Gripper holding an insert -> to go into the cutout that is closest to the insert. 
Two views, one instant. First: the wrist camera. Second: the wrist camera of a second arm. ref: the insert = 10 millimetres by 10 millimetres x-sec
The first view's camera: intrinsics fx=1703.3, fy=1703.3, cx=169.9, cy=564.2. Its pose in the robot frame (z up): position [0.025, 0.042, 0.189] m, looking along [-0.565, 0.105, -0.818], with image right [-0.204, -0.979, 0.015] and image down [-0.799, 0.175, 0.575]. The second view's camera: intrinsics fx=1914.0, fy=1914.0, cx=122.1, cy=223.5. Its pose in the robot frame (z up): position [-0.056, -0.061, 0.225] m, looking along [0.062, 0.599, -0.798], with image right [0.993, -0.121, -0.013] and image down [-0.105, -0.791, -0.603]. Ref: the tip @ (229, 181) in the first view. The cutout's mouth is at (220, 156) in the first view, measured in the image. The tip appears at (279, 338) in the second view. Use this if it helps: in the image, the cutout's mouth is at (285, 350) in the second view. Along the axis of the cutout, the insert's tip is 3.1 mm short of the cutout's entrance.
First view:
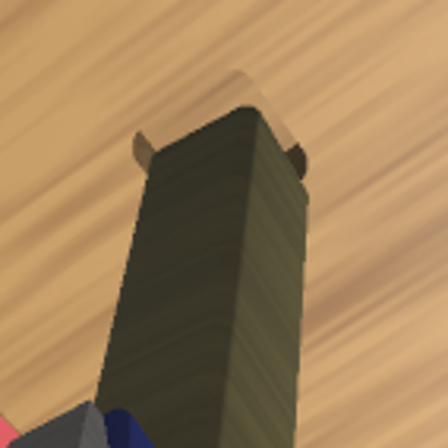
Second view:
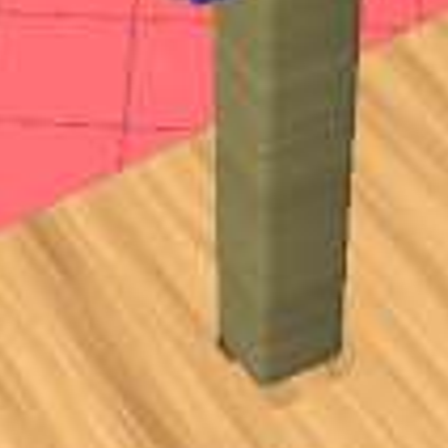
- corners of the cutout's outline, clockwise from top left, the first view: (121, 142), (237, 59), (317, 170), (204, 247)
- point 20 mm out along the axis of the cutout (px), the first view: (231, 261)
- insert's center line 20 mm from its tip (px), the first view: (212, 301)
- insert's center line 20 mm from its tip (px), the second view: (281, 204)
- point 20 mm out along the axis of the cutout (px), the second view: (296, 236)
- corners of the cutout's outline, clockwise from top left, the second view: (209, 336), (299, 289), (362, 365), (271, 415)
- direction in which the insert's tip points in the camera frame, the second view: [0.05, 0.68, 0.73]
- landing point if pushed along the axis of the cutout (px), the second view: (277, 355)
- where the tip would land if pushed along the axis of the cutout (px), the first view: (227, 166)

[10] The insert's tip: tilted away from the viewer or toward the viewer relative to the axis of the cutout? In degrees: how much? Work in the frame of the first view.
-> 2° toward

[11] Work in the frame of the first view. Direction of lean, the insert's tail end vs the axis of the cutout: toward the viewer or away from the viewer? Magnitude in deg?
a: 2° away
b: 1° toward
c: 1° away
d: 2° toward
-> a

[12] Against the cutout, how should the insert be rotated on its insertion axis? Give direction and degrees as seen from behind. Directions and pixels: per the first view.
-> Anticlockwise 5°

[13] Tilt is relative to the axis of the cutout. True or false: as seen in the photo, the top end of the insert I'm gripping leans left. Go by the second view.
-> True

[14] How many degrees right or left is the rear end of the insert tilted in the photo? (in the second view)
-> 3° left.

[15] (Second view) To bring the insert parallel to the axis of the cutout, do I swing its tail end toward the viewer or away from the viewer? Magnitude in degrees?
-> 6° toward

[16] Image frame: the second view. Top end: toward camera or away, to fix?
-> toward
